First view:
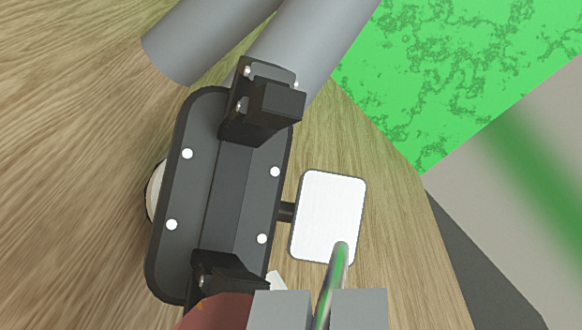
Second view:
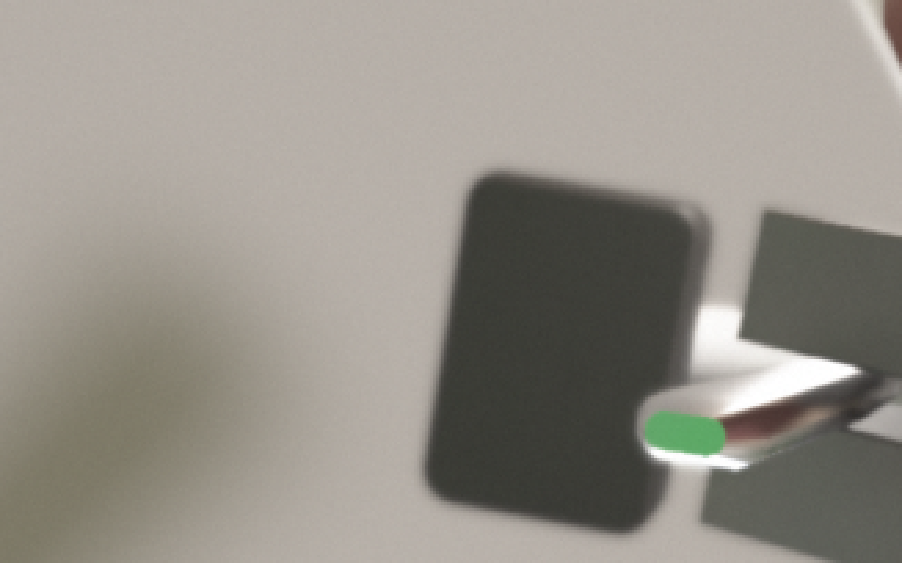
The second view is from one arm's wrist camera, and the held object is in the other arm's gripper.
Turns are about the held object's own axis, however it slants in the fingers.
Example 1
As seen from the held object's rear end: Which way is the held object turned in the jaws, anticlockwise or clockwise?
clockwise

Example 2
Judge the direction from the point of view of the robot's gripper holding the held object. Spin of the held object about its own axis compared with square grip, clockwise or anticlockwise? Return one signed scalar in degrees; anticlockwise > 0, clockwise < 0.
-5

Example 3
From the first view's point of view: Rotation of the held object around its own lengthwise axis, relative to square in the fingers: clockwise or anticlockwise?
clockwise
